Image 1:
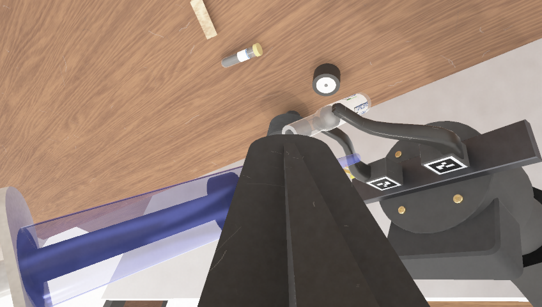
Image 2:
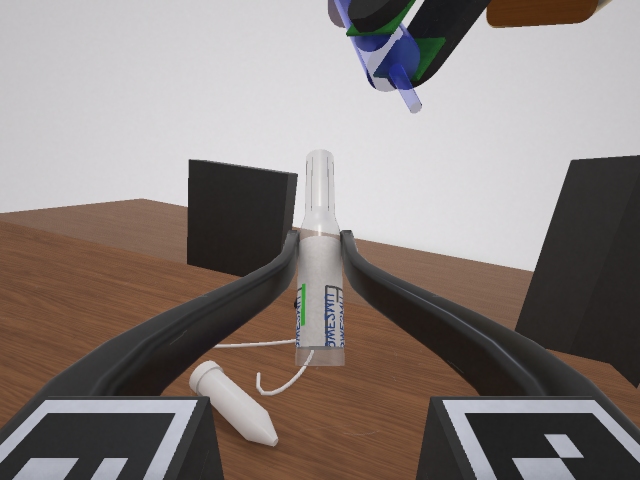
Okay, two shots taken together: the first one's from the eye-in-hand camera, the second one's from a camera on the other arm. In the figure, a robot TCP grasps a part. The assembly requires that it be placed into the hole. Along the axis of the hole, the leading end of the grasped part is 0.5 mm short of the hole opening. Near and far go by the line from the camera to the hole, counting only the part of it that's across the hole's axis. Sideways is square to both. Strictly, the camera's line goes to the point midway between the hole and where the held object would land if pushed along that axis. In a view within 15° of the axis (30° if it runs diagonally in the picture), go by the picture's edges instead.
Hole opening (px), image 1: (289, 135)
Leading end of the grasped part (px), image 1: (357, 157)
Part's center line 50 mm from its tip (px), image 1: (234, 199)
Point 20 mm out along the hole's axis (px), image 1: (256, 150)
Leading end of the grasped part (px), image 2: (415, 107)
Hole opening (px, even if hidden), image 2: (320, 158)
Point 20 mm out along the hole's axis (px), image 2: (320, 113)
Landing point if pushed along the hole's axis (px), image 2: (416, 109)
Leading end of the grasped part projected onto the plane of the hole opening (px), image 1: (357, 157)
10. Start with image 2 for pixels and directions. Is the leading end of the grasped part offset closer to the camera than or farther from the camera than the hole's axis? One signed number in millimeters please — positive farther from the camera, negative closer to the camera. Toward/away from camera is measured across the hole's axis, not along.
-15.2
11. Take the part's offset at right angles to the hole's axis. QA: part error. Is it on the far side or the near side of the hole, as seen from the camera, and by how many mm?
Near side, 15.2 mm
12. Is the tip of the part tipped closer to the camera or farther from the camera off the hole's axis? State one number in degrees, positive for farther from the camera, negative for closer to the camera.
-8
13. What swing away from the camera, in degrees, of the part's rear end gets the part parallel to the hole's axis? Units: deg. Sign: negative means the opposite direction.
-8
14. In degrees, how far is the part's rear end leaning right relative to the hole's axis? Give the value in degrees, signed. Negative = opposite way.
-10
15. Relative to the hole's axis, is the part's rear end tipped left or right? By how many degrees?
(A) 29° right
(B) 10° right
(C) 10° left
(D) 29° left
C
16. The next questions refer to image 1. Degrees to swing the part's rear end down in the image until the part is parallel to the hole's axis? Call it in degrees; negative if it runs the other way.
10
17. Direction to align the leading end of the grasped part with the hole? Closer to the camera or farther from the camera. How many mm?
Farther, 25.8 mm
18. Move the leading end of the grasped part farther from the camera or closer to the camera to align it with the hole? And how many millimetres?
Farther, 25.8 mm
